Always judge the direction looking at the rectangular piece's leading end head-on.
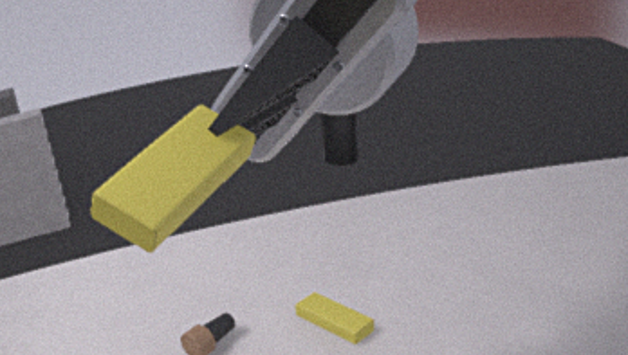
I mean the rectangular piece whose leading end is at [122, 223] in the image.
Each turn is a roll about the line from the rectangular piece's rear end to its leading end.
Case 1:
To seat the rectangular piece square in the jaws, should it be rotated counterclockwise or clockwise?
clockwise
